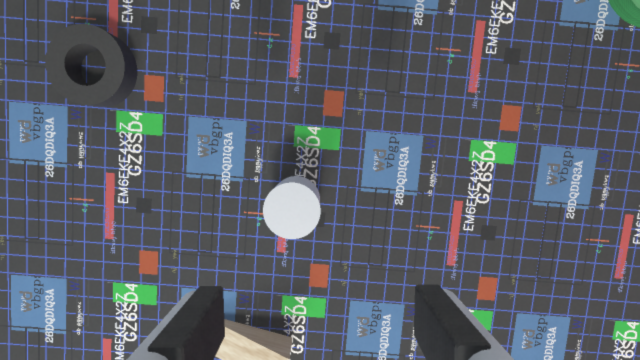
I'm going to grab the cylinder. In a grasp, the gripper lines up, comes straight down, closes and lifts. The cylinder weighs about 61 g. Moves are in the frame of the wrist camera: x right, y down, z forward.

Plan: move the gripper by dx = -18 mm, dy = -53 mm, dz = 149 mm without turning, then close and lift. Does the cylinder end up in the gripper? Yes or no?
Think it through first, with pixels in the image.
Open fingertips: (255, 170) and (338, 169)
Their height above the table: 27 mm
Way in: clear.
The fingers overlap it by 24 mm from their tips.
They only catch its edge, so the first finger pushes it aside.
Answer: No

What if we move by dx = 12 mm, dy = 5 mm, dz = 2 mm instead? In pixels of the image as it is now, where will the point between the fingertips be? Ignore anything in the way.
(352, 324)

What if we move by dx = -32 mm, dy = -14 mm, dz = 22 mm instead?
(241, 257)

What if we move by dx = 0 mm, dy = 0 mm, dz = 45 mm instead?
(319, 274)

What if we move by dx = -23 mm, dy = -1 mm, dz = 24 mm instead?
(264, 287)

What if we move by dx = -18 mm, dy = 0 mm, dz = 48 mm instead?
(282, 273)

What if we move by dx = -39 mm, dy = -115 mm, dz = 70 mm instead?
(248, 52)
